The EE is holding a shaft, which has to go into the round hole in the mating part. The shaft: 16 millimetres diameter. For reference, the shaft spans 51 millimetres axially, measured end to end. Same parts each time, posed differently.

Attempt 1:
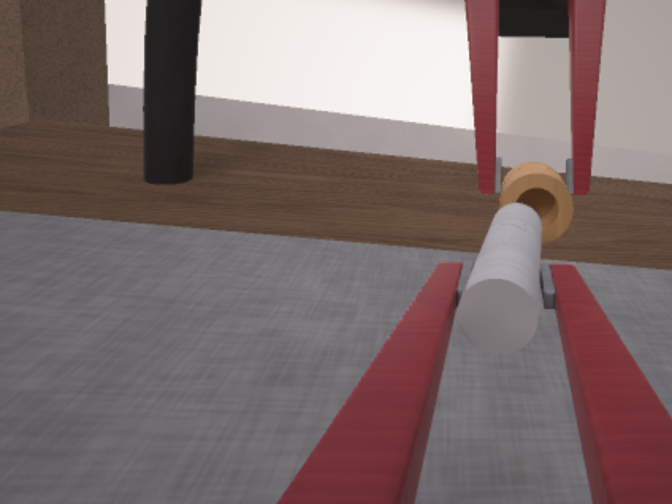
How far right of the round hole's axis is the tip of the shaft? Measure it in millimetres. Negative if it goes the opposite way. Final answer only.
-7.6
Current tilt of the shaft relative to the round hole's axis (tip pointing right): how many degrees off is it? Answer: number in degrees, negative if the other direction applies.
5.5
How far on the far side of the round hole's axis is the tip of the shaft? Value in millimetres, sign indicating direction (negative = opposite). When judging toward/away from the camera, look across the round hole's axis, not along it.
-1.6

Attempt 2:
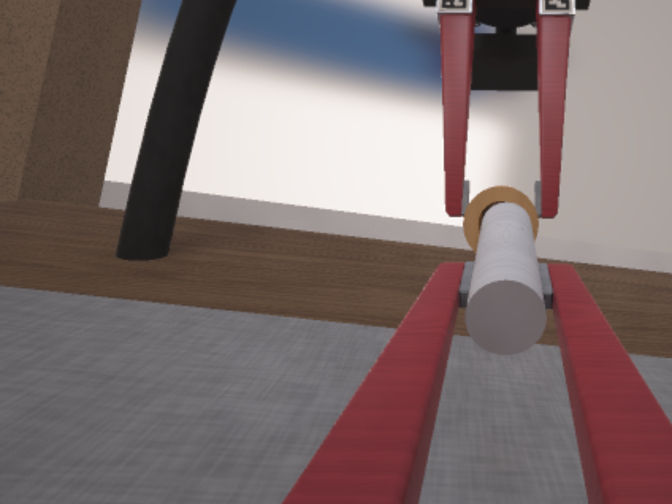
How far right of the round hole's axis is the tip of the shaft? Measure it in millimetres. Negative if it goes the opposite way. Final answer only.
2.1
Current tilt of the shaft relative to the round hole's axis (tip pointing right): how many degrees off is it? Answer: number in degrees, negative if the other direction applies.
0.1
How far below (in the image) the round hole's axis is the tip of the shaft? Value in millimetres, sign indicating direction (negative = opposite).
-0.8

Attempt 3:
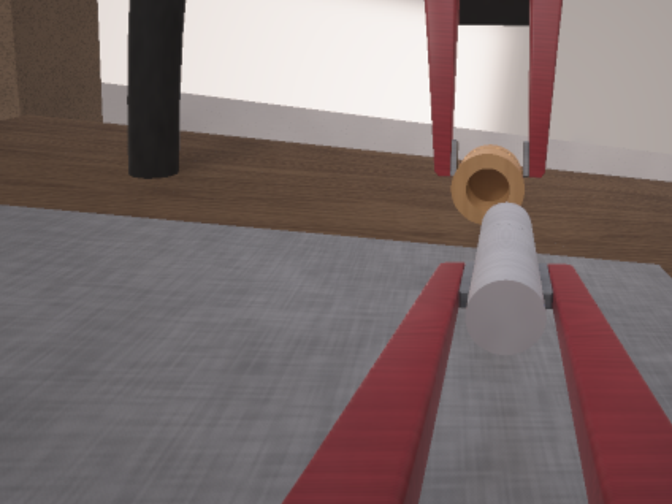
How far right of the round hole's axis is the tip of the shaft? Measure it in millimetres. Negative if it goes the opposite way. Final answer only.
7.6
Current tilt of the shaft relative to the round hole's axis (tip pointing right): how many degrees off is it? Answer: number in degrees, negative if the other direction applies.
0.0
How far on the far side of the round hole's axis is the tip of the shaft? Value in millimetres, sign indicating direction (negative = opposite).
5.7

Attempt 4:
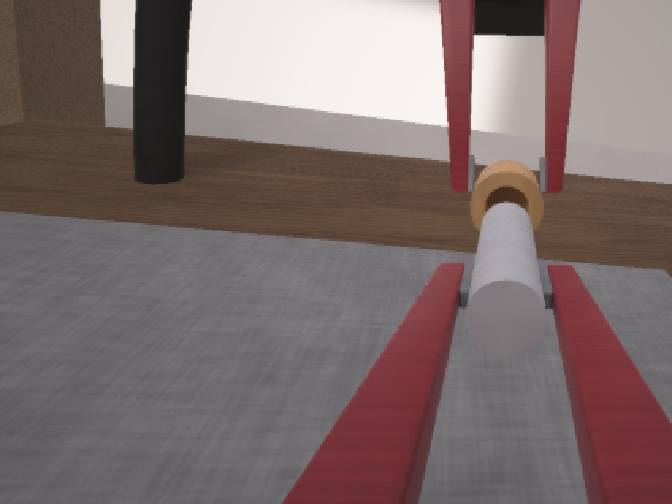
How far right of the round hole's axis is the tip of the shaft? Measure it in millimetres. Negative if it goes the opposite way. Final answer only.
0.0
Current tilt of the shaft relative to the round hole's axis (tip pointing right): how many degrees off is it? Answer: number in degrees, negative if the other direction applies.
0.0
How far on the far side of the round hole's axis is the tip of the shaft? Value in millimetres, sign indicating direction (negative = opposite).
0.0

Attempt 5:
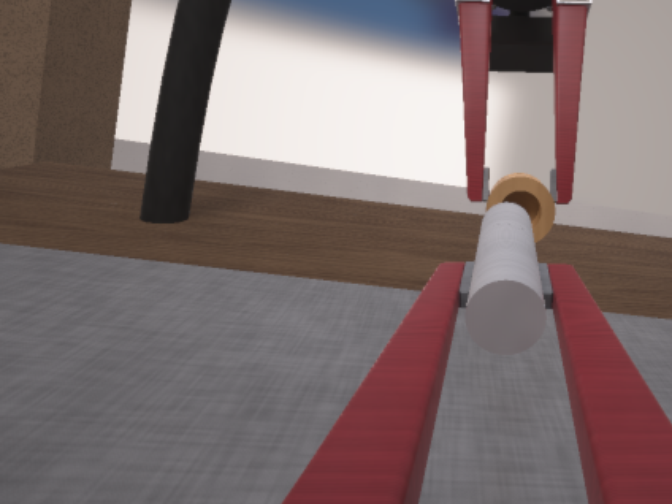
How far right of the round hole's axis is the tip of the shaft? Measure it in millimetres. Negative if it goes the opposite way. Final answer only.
-5.4
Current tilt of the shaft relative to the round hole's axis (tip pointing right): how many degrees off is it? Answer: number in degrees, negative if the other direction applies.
0.0
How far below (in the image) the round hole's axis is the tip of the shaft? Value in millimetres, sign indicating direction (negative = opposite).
0.0

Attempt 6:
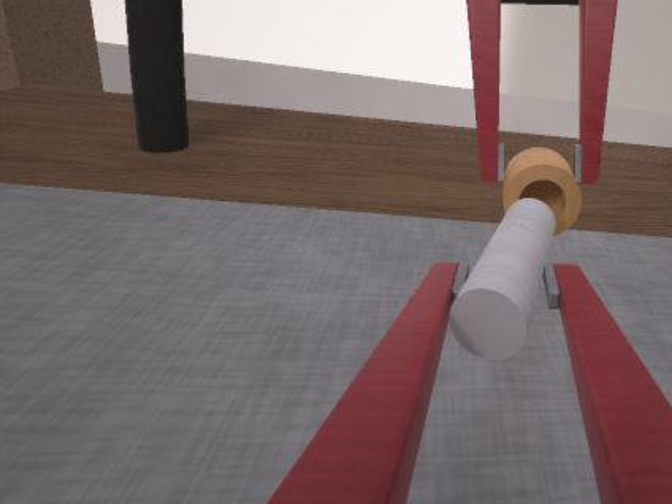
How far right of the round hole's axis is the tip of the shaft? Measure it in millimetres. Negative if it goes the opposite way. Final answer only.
-5.0
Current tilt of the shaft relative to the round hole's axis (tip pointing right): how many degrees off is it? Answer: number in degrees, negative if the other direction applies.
12.4
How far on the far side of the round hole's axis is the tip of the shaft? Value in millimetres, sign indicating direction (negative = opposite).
0.9

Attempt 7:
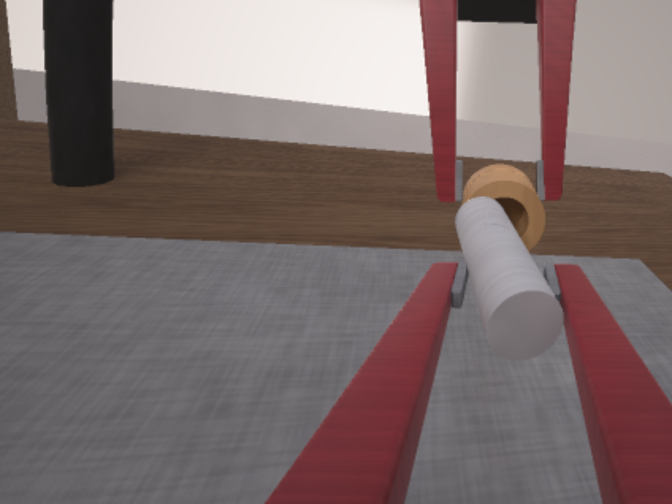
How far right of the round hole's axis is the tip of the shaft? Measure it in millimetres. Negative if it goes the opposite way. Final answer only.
-7.4
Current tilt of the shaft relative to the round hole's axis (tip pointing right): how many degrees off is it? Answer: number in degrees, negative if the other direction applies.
-8.4
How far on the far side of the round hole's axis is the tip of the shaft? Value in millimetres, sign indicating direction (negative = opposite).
-2.1

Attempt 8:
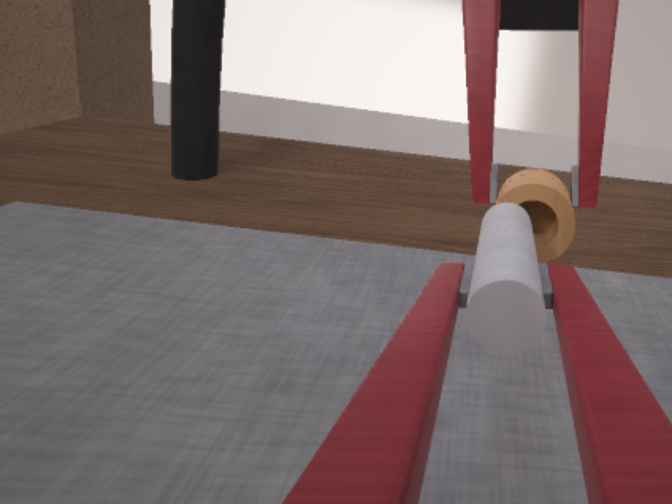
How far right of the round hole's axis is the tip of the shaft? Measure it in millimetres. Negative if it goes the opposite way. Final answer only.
-8.4
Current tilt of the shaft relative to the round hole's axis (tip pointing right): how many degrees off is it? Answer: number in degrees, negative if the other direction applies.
-4.2
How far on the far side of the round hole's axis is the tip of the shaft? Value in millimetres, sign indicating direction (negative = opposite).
1.2
